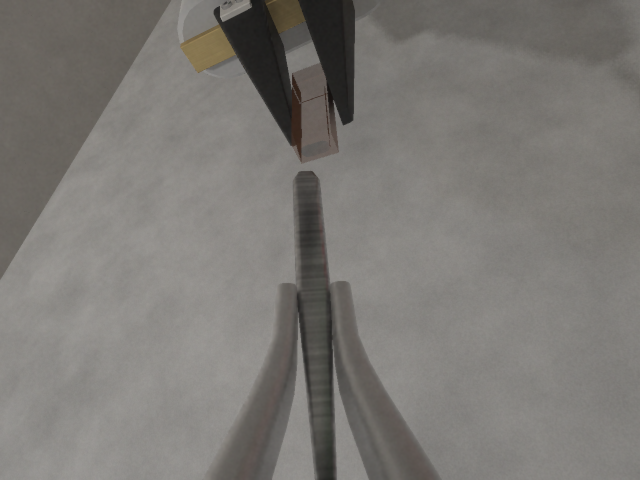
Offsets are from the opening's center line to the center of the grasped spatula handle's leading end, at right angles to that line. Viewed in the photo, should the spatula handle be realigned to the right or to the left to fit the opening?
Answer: Right
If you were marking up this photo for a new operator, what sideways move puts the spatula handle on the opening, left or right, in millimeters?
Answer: Right, 3.7 mm
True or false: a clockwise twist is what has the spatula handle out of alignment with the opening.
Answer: True
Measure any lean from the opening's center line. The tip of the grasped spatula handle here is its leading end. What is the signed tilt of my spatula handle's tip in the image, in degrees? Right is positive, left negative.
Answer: -2°
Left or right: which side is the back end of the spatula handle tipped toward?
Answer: Right
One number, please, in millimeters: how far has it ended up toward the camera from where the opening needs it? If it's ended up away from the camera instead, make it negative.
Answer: -1.6 mm
